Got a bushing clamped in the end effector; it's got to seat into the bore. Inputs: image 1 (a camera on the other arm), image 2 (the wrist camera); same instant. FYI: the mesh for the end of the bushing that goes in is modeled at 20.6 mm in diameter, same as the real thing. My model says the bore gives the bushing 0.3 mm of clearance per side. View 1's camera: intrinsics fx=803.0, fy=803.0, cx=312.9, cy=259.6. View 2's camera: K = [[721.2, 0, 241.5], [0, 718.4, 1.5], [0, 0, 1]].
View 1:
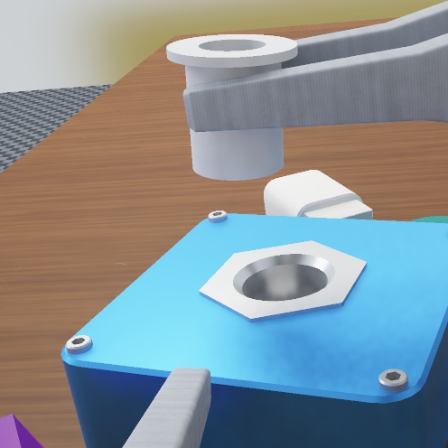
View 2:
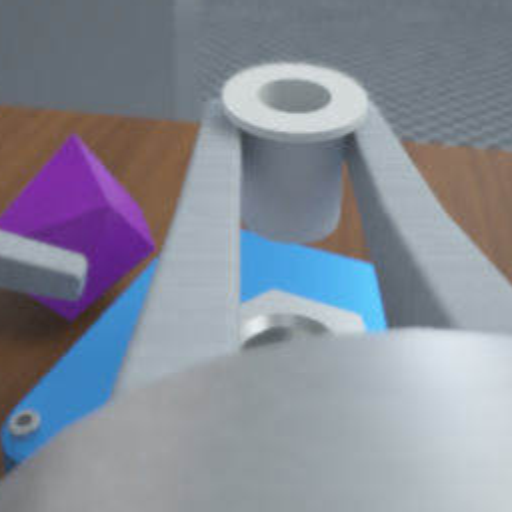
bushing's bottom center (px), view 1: (238, 165)
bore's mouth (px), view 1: (284, 276)
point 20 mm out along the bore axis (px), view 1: (274, 199)
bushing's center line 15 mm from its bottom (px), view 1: (235, 100)
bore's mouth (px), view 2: (287, 354)
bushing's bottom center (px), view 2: (289, 211)
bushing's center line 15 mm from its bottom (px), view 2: (292, 148)
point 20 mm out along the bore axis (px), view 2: (290, 271)
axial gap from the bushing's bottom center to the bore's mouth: 29.4 mm
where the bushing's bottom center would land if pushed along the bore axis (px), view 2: (285, 330)
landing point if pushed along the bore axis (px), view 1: (254, 279)

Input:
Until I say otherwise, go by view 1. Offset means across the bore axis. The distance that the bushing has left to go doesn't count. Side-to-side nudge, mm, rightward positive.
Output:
7.2 mm

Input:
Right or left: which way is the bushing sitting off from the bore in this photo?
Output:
left

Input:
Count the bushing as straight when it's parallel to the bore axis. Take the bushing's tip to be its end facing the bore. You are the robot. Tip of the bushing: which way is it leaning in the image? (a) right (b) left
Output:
b

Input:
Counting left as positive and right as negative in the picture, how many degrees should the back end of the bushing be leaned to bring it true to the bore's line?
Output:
4.9°
